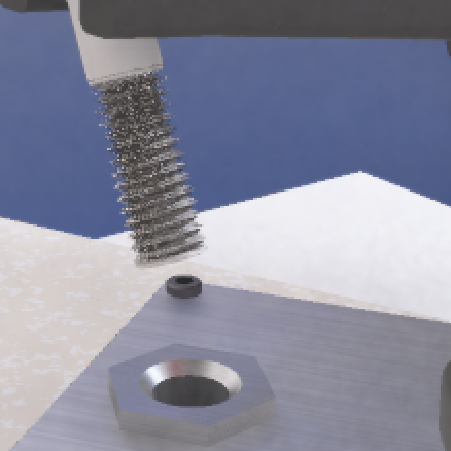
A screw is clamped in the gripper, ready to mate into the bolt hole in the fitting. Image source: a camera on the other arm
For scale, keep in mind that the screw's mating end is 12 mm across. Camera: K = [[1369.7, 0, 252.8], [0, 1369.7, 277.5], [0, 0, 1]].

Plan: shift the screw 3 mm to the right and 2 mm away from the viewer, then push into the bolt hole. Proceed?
No. Swing the screw's top 15° to the right and 16° toward the viewer, pivoting on its tip. Then make that move, and push it straight in.
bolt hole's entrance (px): (190, 382)
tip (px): (171, 259)
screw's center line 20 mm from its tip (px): (140, 131)
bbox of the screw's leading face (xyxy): [135, 249, 208, 269]
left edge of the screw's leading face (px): (135, 267)
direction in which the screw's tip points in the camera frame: [0.23, 0.96, 0.14]
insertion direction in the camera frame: [-0.04, 0.92, 0.40]
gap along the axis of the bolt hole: 23 mm
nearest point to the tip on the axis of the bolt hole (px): (193, 253)
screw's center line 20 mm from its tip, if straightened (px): (173, 134)
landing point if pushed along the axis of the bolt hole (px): (169, 388)
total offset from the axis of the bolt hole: 4 mm
